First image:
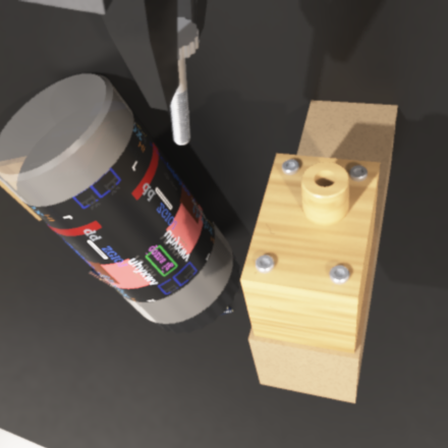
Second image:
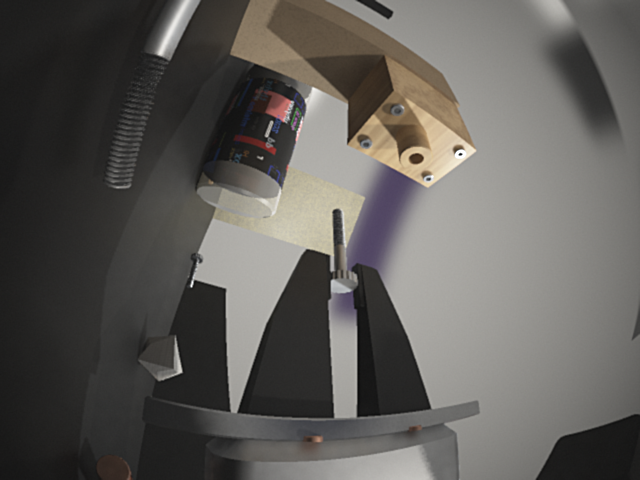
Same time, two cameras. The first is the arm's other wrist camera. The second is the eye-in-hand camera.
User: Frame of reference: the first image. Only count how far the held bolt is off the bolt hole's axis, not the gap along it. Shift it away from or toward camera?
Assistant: Toward
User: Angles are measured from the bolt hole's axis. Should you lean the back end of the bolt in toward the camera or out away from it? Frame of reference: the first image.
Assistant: away
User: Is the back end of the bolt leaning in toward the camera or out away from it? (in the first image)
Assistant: toward
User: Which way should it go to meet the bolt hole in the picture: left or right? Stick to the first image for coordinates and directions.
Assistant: Right
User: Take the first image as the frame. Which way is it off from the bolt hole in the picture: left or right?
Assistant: Left
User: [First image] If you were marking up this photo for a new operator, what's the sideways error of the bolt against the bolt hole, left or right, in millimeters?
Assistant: Left, 37 mm
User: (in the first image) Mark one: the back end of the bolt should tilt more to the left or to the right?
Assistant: left
